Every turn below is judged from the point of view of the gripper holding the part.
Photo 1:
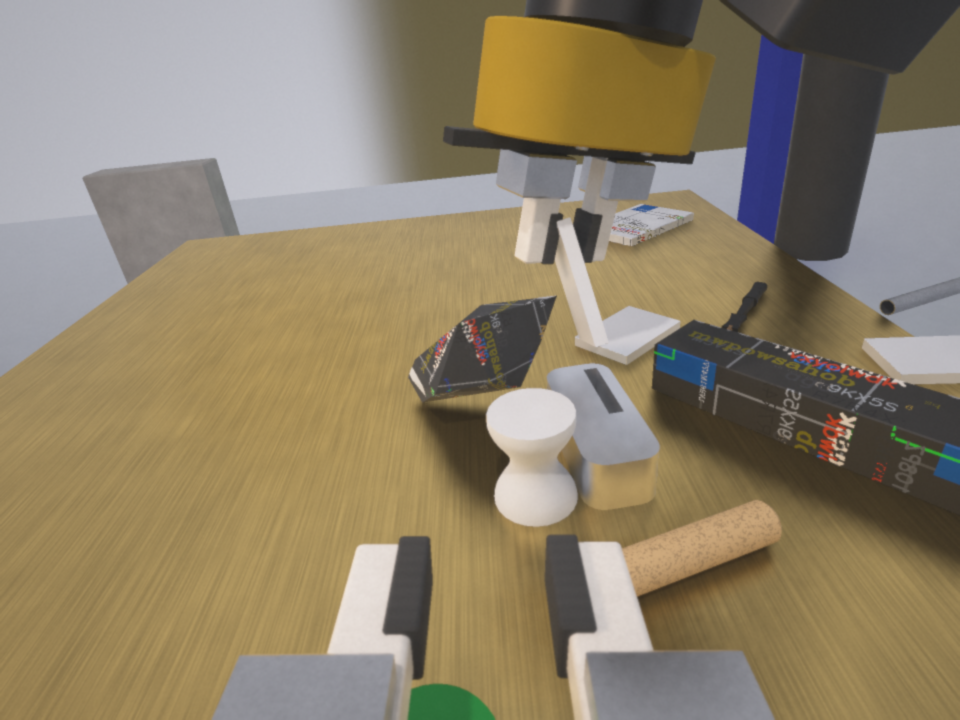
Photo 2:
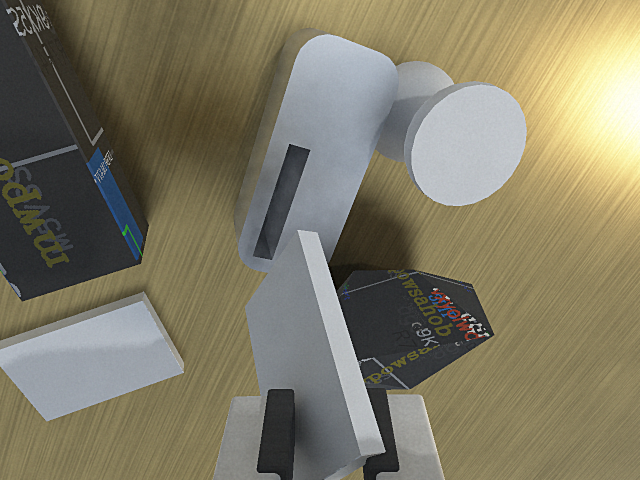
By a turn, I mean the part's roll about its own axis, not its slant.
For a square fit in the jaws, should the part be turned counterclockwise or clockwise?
counterclockwise
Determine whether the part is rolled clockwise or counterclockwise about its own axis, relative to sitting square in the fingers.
clockwise
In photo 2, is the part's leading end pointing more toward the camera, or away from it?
away
